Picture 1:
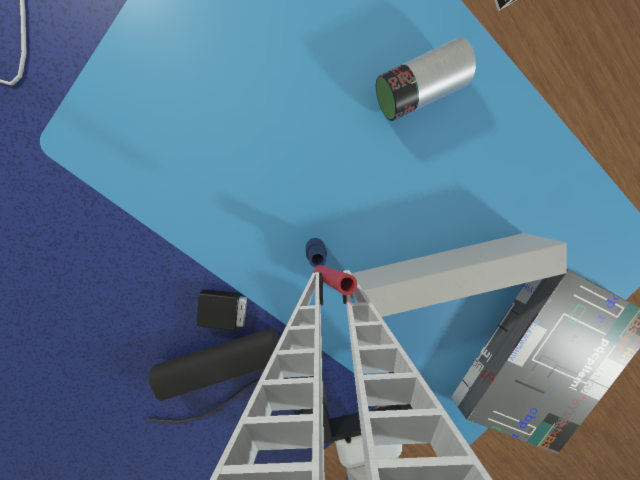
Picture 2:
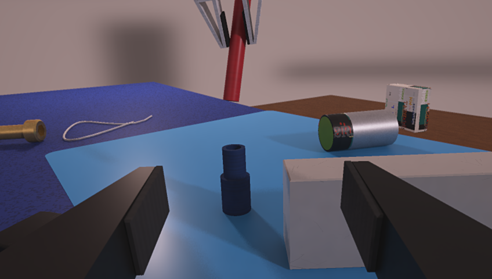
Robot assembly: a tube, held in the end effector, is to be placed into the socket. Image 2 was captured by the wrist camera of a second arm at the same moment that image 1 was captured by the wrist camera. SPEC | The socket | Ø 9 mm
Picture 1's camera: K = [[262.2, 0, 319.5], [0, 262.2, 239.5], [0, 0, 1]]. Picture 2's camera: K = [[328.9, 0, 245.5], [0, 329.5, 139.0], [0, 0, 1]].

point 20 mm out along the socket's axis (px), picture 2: (231, 112)
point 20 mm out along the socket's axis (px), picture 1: (319, 267)
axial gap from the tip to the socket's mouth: 2.66 cm
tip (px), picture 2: (230, 100)

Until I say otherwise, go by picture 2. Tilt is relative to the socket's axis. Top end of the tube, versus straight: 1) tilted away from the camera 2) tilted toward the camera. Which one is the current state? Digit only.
1

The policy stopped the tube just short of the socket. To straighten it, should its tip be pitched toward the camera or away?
Its tip should be pitched away from the camera.
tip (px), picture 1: (320, 272)
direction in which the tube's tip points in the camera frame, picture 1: [-0.17, 0.04, 0.98]
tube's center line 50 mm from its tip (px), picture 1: (339, 280)
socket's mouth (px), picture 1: (317, 259)
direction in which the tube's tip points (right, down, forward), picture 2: [-0.12, 0.99, 0.05]
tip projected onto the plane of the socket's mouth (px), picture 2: (233, 147)
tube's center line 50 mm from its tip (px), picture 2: (242, 7)
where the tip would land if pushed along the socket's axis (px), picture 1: (317, 260)

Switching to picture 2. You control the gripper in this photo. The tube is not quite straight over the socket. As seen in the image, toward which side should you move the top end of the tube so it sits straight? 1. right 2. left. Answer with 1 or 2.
2
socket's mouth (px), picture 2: (233, 147)
